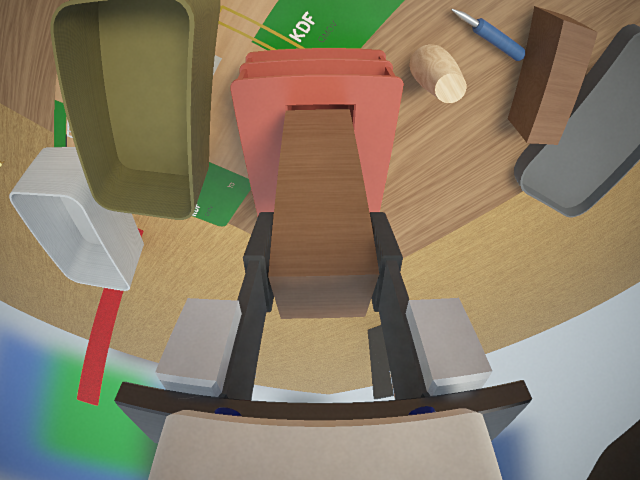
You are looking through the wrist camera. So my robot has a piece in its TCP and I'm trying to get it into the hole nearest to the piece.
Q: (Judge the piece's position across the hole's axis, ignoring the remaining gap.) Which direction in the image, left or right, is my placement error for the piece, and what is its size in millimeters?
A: Left, 1.9 mm
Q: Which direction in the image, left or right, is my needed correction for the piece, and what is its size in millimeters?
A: Right, 1.9 mm
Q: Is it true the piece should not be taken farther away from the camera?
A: No
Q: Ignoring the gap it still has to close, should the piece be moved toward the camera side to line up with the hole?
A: No
